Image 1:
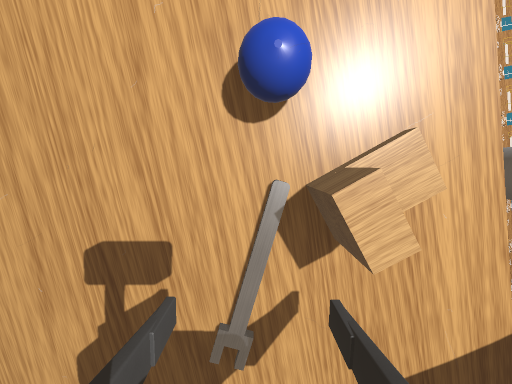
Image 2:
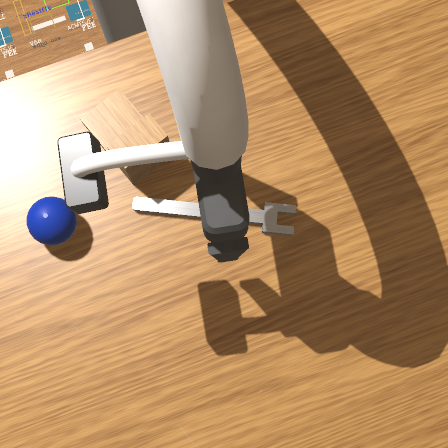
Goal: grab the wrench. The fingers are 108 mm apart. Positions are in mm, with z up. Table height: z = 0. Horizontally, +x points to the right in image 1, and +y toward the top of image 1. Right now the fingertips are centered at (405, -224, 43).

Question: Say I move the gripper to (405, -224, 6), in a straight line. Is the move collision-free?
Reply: Yes

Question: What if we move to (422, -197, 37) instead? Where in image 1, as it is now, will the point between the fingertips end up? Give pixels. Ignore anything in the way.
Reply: (277, 270)

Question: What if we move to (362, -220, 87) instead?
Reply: (167, 358)

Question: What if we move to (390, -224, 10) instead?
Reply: (236, 286)
